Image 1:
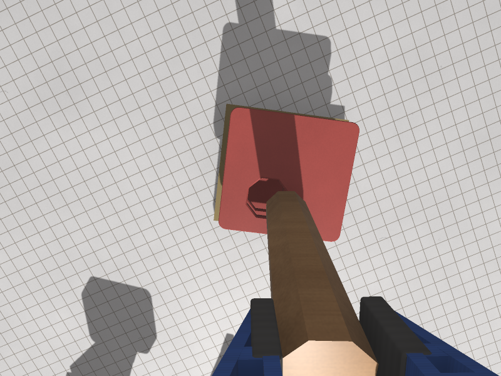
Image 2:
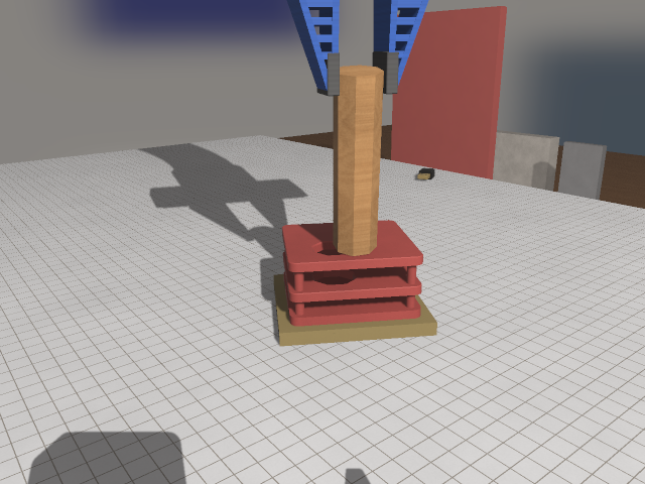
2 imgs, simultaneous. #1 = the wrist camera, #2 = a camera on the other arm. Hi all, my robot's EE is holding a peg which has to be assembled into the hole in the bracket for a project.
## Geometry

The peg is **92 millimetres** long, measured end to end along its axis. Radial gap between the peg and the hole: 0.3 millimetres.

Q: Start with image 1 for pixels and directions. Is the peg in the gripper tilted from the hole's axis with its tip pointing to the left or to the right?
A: right

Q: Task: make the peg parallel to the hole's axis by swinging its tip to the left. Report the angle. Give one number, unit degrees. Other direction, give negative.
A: 3
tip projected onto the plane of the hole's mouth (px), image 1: [285, 208]

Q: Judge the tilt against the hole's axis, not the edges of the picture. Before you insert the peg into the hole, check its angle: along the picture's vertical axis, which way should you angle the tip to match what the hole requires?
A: Down

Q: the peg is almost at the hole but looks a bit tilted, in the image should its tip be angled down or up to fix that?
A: its tip should be angled down.
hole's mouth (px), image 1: [267, 198]
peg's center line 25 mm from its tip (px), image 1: [290, 230]
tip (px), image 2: [354, 245]

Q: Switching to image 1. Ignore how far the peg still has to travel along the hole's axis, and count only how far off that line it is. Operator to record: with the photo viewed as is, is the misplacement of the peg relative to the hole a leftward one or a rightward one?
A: Rightward

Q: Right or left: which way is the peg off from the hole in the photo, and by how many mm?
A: Right, 10.1 mm
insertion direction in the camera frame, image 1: [-0.01, -0.15, 0.99]
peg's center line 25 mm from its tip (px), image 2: [355, 203]
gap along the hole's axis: 2.3 mm
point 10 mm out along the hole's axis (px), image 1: [268, 202]
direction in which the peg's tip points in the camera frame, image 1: [0.03, -0.33, 0.94]
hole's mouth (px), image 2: [333, 247]
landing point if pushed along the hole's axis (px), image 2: [354, 249]

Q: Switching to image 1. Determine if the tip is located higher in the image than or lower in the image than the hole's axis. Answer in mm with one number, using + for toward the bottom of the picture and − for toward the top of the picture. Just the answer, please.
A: 5.7
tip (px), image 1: [285, 209]

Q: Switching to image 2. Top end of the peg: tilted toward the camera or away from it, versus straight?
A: Toward

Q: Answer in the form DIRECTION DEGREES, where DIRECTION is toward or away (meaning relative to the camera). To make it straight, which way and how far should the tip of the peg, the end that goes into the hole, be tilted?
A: toward 11
